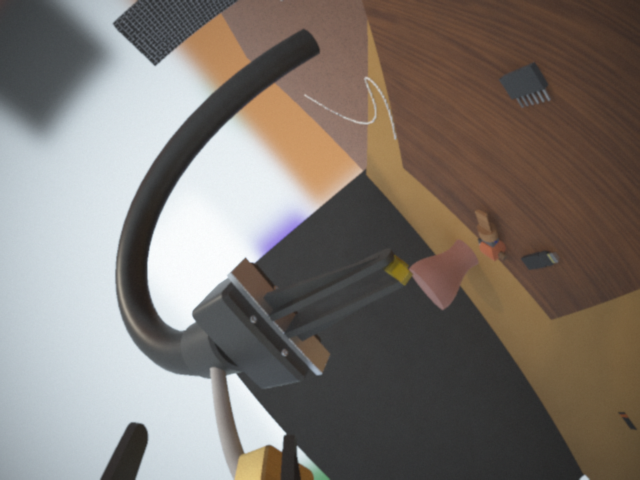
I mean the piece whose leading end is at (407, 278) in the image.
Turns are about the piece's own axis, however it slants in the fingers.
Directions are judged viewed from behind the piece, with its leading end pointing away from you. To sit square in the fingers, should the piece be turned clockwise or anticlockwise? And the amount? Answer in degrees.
18 degrees anticlockwise
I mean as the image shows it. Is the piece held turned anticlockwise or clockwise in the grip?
Anticlockwise
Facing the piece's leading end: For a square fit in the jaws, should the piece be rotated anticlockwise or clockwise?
Clockwise
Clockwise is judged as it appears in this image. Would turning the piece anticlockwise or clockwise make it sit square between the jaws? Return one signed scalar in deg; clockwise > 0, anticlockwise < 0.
18
